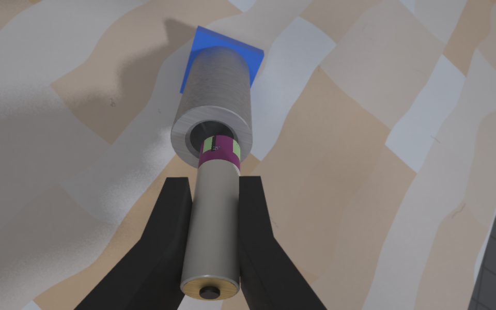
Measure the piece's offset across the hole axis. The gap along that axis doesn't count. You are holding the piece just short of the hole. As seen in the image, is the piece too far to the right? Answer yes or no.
Yes
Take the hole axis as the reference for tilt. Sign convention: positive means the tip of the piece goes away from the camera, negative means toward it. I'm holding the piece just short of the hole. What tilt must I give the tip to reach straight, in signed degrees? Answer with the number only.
4
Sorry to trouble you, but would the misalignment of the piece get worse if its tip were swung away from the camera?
No
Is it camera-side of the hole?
No.
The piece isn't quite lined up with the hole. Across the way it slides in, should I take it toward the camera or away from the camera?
toward
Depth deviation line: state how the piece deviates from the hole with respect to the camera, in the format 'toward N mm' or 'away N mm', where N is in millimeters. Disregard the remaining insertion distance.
away 0.7 mm
